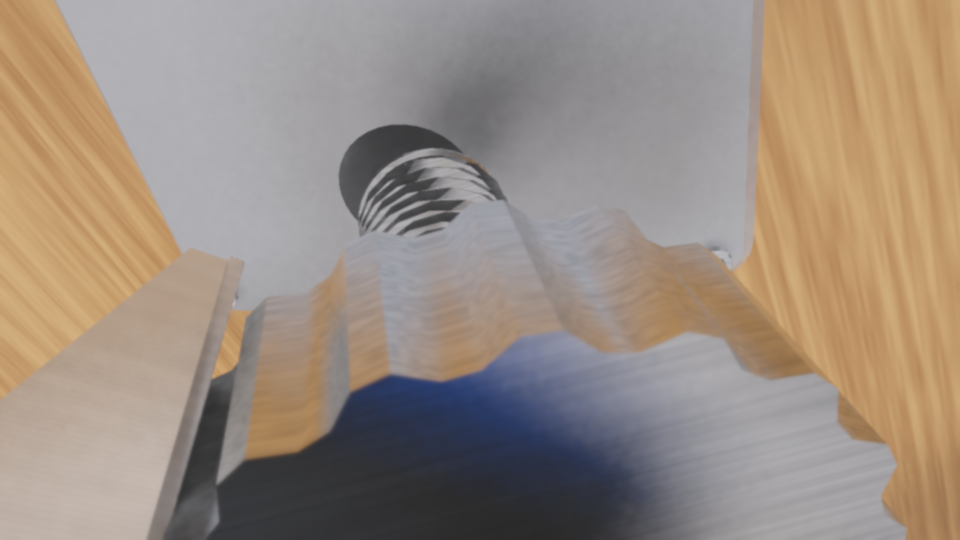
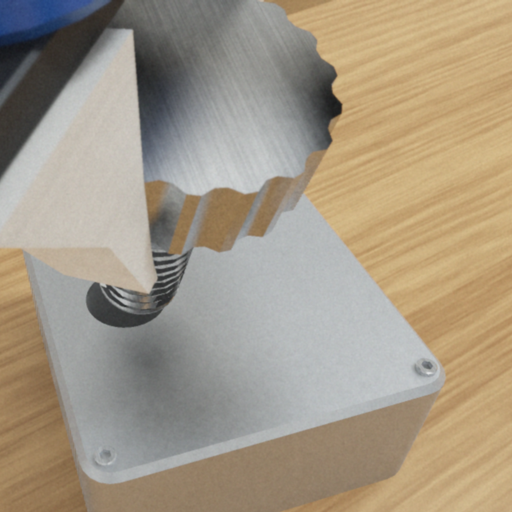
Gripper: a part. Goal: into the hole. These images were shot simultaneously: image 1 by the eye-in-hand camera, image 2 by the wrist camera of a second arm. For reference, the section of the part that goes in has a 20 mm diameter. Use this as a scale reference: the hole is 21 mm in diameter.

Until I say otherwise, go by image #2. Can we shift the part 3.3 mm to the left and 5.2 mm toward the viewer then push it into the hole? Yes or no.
No. That move goes the wrong way. Swing the part's rear end 9° to the left and 16° away from the viewer, pivoting on its tip. Move the part 3.3 mm to the left and 5.2 mm away from the viewer. Then guide it straight in.
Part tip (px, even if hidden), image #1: (431, 215)
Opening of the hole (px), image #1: (408, 188)
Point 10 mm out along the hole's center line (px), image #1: (394, 227)
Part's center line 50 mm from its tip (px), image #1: (504, 493)
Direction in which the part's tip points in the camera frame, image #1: [-0.17, -0.50, 0.85]
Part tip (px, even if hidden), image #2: (138, 280)
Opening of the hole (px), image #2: (126, 297)
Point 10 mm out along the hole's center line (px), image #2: (124, 269)
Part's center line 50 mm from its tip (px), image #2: (176, 131)
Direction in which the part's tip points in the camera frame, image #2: [-0.12, 0.46, 0.88]
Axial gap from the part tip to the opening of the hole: 10.9 mm
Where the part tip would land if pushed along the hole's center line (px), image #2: (139, 311)
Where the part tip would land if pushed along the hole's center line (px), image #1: (443, 173)

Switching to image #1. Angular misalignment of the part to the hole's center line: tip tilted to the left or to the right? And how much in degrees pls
Left, 13°

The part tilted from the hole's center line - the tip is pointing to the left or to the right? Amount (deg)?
Left, 13°
